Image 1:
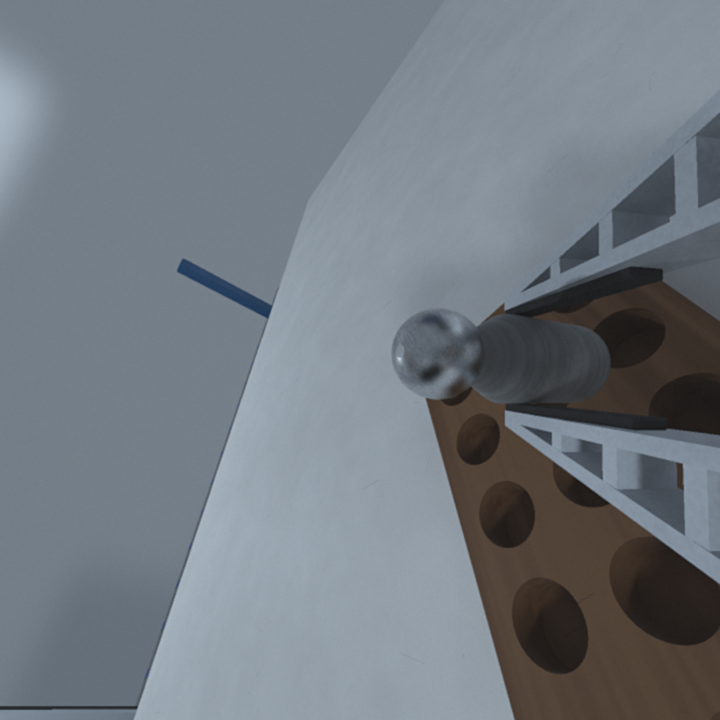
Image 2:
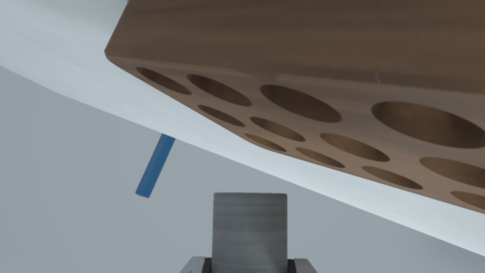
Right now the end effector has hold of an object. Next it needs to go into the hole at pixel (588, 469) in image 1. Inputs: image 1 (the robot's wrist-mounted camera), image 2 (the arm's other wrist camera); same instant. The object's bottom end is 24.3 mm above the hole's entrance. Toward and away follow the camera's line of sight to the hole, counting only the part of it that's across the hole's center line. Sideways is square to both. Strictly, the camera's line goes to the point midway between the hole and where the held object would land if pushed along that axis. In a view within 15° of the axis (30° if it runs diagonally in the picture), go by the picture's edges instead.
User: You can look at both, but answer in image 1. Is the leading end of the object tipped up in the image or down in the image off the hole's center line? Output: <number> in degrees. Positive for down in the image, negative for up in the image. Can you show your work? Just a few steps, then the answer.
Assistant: Leading end at (569, 363)
50 mm back along its center line: (429, 353)
If it were straight, that would be at (443, 268)
The difference has a component of 79.6 px down in the image
At about 4.85 px/mm, that's 79.6 / 4.85 = 16.4 mm
Its back end leans asin(16.4 / 50) = 19° that way, so its leading end points up in the image
Final answer: -19
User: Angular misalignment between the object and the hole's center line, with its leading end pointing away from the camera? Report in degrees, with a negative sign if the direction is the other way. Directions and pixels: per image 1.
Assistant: 11
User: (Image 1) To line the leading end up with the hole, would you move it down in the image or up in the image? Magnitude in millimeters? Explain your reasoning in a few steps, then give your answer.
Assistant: Leading end at (569, 363), hole at (588, 469)
Gap along the axis ≈ 24.3 mm
Pushed straight in, it lands at (612, 396)
Its miss has a component of 74.8 px up in the image
Scale that way ≈ 3.41 px/mm
Offset = 74.8 / 3.41 = 21.9 mm
Final answer: Down, 21.9 mm
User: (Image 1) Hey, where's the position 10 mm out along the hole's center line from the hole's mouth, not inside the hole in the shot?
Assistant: (569, 459)
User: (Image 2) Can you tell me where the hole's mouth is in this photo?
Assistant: (353, 147)
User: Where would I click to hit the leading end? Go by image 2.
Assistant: (250, 192)
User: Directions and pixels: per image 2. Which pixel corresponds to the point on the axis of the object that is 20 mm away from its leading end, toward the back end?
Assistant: (249, 265)
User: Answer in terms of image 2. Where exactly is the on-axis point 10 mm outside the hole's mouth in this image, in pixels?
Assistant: (341, 178)
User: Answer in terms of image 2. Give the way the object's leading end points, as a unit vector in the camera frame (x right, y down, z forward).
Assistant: [0.02, -0.99, 0.15]
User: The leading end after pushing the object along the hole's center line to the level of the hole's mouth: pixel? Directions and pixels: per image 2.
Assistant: (282, 116)
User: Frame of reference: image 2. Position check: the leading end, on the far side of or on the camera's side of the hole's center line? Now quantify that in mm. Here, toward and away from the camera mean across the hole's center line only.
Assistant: Camera's side, 5.0 mm
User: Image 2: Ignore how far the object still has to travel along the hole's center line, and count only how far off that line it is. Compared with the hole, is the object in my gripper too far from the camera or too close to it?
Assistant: It's too close to the camera.
